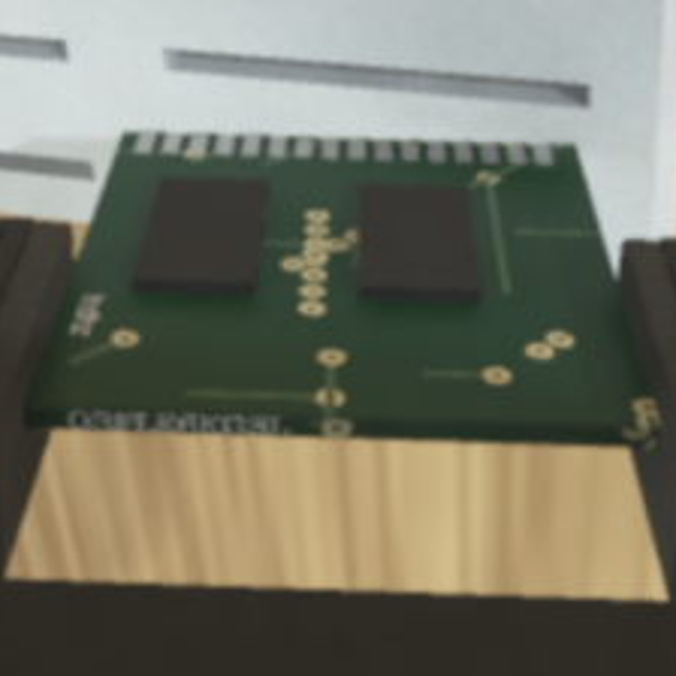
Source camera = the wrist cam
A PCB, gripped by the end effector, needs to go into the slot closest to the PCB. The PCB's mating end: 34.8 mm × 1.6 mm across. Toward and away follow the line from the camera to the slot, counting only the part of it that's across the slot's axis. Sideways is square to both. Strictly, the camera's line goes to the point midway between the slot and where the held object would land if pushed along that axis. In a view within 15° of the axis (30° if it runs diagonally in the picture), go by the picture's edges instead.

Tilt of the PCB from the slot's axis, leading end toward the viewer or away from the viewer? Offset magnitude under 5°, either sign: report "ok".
Away

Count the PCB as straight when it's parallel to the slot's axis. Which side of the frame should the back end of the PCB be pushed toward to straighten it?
Left

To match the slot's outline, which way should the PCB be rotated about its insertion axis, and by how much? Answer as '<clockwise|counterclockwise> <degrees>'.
counterclockwise 4.7

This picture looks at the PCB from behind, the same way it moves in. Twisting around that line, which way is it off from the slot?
Clockwise.

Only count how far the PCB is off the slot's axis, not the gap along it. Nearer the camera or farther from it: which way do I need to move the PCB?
Nearer the camera.

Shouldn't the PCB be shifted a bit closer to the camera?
Yes

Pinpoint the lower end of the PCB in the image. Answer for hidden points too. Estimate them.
(348, 145)

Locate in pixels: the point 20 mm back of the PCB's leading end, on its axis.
(345, 275)

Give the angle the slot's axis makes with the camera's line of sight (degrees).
35.8

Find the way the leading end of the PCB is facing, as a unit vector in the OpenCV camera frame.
[0.02, -0.45, 0.89]

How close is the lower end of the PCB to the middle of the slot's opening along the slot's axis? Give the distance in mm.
6.4 mm

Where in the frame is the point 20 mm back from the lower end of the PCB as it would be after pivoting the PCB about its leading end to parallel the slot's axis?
(262, 311)

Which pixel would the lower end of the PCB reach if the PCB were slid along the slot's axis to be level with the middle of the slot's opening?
(371, 101)
